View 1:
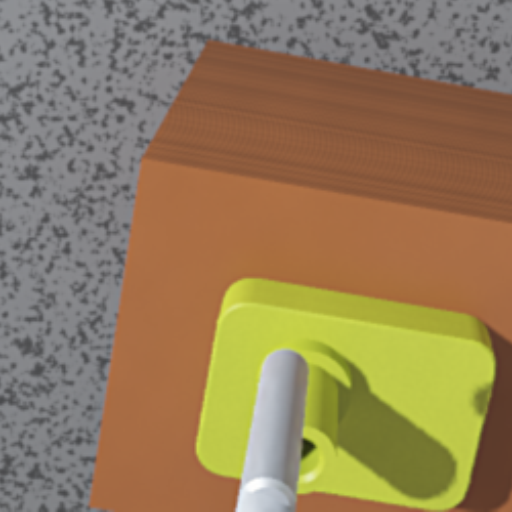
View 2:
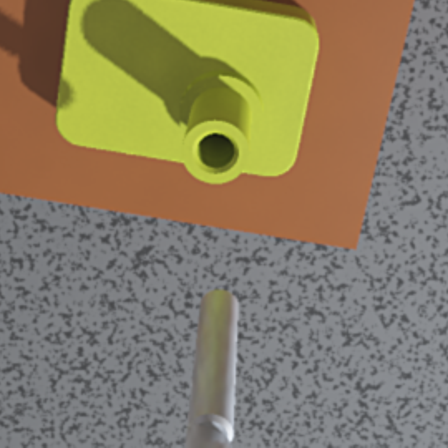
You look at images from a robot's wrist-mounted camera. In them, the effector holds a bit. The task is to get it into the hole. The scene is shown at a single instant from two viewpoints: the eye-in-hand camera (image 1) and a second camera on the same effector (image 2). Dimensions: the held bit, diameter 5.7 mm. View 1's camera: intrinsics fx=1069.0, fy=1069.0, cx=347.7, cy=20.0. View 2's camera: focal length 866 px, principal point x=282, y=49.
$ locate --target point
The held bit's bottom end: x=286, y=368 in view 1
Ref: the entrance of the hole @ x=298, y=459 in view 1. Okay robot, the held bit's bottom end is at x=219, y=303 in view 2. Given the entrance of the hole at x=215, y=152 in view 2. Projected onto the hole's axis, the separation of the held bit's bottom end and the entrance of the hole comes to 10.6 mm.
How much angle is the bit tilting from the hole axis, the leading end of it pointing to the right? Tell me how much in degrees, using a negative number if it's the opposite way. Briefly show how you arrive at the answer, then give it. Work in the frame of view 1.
Leading end at x=286, y=368
20 mm back along its center line: x=272, y=465
If it were straight, that would be at x=274, y=470
The difference has a component of 2.4 px to the left
At about 9.61 px/mm, that's 2.4 / 9.61 = 0.2 mm
Its rear end leans asin(0.2 / 20) = 1° that way, so its leading end points to the right
=> 1

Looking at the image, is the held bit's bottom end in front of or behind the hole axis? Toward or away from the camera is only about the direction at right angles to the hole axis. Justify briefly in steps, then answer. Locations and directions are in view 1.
View 1: leading end at x=286, y=368, hole at x=298, y=459
View 2: leading end at x=219, y=303, hole at x=215, y=152
Let g be the gap along the axis, d the offset away from view 1's camera, and s the offset to the right in view 1
s ≈ -2.7 mm
In view 1 it looks -10.2 mm out along the axis: 0.57 g + 0.82 d + 0.01 s = -10.2
In view 2 it looks 22.2 mm out along the axis: 0.4 g - 0.92 d + 0.06 s = 22.2
Solving: g = 10.5 mm, d = -19.7 mm
=> in front

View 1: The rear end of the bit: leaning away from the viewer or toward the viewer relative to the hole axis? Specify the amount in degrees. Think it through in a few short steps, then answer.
Leading end at x=286, y=368
20 mm back along its center line: x=272, y=465
If it were straight, that would be at x=274, y=470
The difference has a component of 5.6 px toward the viewer
At about 8.5 px/mm, that's 5.6 / 8.5 = 0.7 mm
Its rear end leans asin(0.7 / 20) = 2° that way, so its leading end points away from the viewer
=> 2° toward
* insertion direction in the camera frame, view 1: [0.00, -0.22, 0.98]
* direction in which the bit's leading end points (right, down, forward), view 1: [0.01, -0.18, 0.98]
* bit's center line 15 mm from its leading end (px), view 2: x=214, y=370
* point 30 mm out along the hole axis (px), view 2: x=201, y=249
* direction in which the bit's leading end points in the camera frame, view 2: [-0.02, -0.31, 0.95]
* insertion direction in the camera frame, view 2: [-0.02, -0.28, 0.96]
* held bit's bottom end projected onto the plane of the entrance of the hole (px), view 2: x=222, y=266
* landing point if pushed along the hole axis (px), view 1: x=290, y=325

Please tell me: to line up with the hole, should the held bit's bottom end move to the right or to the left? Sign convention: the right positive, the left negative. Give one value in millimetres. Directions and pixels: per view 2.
-3.3

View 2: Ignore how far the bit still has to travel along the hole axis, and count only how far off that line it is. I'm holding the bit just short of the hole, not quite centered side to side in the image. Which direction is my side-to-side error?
Rightward.
